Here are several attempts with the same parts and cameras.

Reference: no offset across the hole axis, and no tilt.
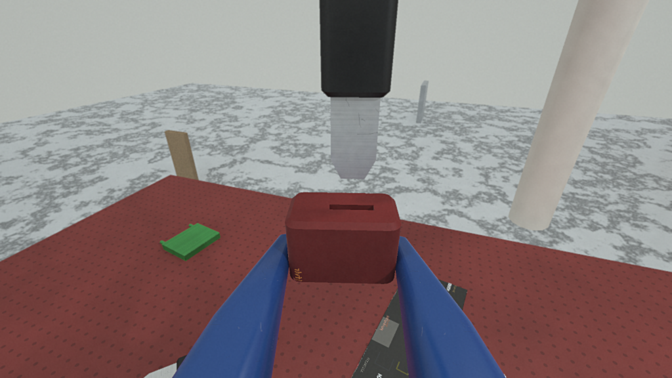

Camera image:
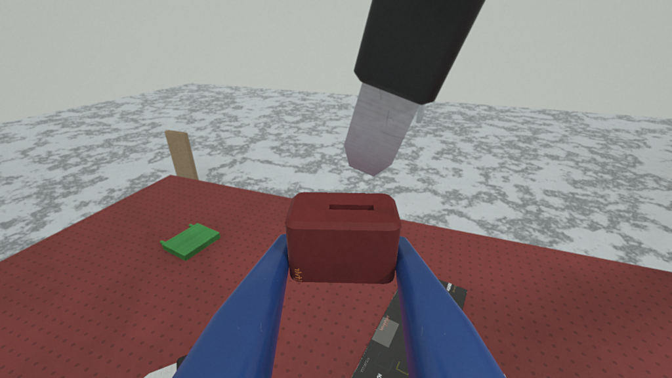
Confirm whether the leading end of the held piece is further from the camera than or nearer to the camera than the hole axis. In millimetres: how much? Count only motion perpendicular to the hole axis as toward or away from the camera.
9.4 mm nearer

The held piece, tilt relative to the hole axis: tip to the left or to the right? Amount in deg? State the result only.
13° left

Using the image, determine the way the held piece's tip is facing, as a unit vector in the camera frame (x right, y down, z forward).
[-0.21, 0.67, 0.72]

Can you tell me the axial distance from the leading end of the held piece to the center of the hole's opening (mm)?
21.0

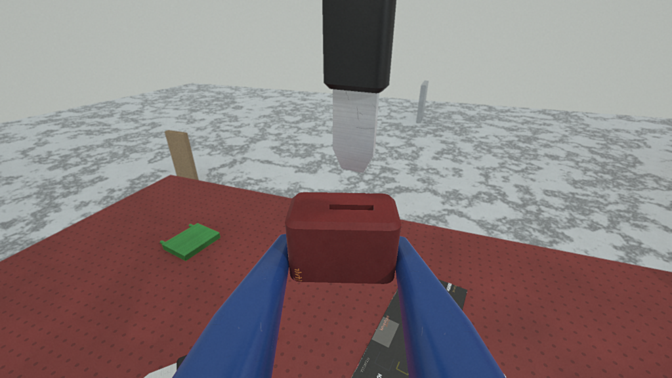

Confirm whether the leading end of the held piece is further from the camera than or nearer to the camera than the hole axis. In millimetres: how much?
5.0 mm further

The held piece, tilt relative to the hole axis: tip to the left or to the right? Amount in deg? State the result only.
0°

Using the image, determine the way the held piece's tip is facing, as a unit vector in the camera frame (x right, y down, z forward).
[0.00, 0.87, 0.49]

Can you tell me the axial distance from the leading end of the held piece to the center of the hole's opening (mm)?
14.1

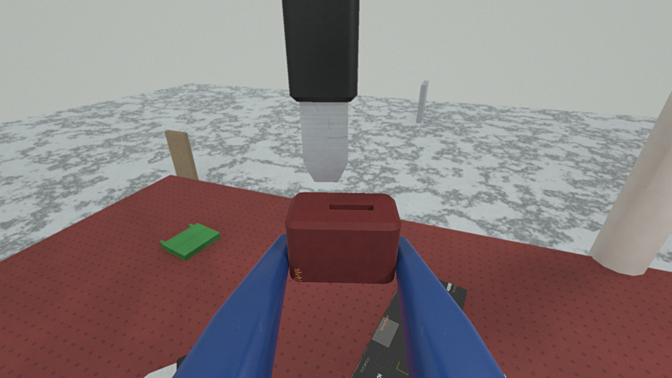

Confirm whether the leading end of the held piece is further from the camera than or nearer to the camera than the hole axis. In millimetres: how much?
0.5 mm further

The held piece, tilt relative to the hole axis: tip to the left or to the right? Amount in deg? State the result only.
1° right

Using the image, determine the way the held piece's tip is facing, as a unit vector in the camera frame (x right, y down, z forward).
[0.01, 0.88, 0.48]

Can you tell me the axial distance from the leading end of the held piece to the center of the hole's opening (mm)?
11.4

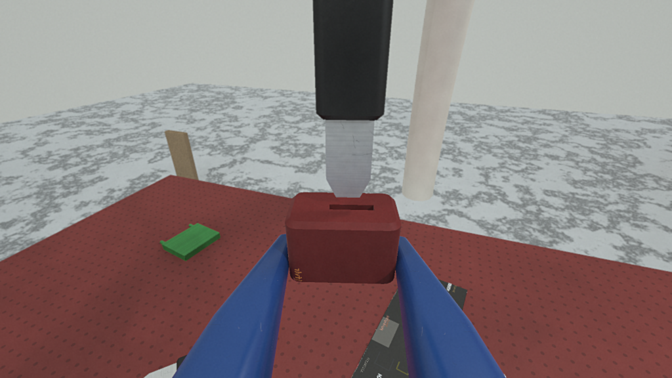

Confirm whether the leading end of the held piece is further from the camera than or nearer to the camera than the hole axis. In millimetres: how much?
2.4 mm nearer

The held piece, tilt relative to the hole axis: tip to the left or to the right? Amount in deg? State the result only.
0°

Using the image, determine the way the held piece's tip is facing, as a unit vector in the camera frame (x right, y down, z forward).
[0.00, 0.87, 0.49]

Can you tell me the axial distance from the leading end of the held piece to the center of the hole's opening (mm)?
6.3

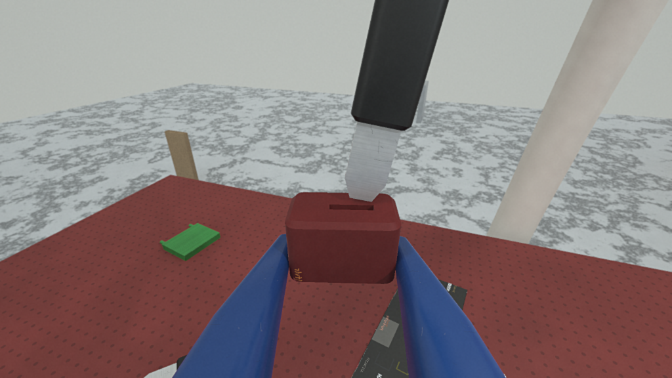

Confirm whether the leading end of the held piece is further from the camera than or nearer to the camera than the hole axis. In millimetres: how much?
3.1 mm further

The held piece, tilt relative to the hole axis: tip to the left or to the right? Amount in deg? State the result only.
11° left

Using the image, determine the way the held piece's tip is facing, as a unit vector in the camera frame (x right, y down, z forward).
[-0.20, 0.90, 0.38]

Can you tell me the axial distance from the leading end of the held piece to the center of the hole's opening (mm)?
2.2

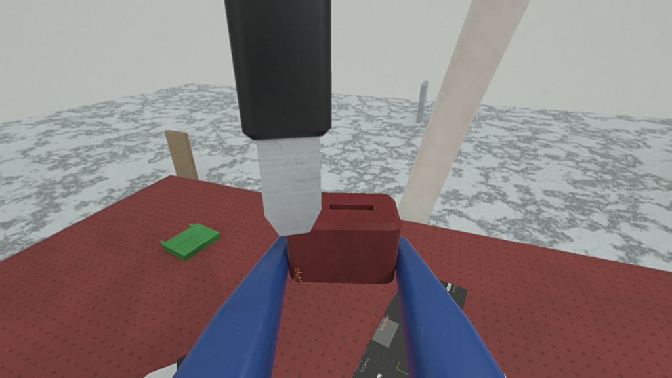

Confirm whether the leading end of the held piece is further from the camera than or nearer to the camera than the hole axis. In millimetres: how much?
27.7 mm nearer

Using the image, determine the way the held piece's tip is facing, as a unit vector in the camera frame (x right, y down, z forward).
[0.00, 0.90, 0.44]

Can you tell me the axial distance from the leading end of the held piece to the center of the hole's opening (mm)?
8.6

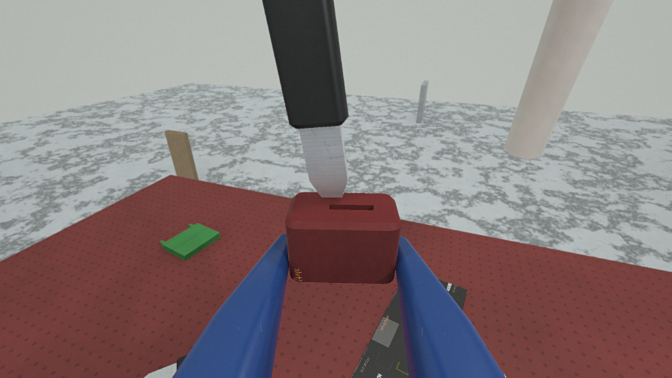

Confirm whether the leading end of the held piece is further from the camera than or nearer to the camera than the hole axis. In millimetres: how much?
6.5 mm further

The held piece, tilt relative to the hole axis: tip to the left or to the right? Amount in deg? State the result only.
9° right

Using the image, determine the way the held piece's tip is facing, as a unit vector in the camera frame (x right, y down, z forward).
[0.15, 0.89, 0.43]

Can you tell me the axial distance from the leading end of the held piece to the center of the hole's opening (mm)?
0.9
